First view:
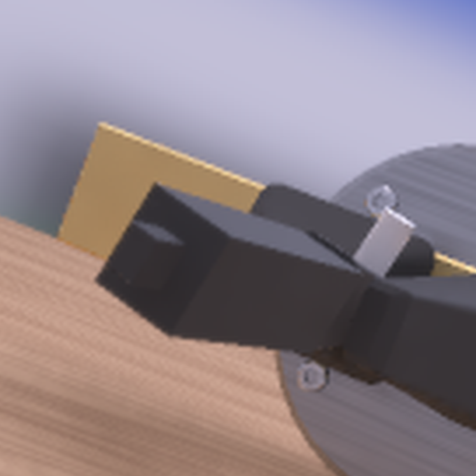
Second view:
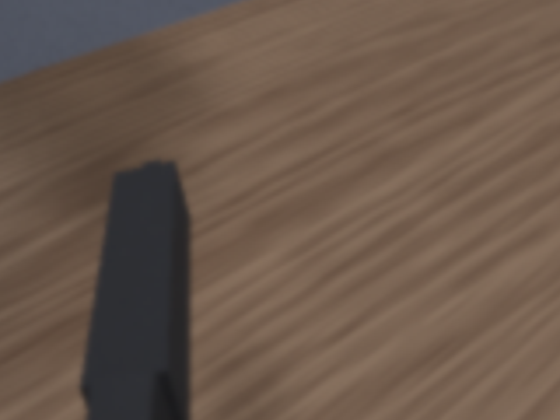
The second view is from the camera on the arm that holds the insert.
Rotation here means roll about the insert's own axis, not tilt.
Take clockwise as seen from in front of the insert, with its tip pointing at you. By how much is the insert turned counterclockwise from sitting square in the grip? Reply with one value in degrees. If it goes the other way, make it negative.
-12

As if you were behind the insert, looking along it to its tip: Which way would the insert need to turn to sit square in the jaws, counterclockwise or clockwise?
clockwise
